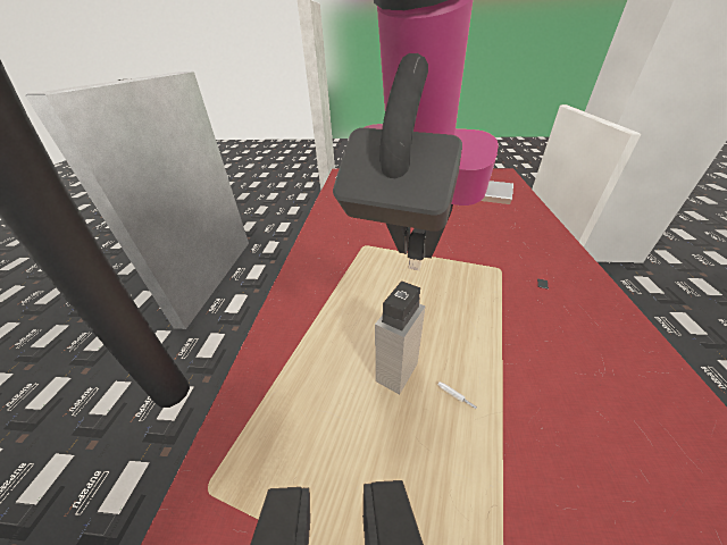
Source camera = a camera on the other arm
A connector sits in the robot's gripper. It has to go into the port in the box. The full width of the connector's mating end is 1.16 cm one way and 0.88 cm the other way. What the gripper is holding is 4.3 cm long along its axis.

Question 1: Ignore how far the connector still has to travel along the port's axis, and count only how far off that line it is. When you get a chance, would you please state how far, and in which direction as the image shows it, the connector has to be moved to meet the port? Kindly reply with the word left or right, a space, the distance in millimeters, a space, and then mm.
left 11.6 mm
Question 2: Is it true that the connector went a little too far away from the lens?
No
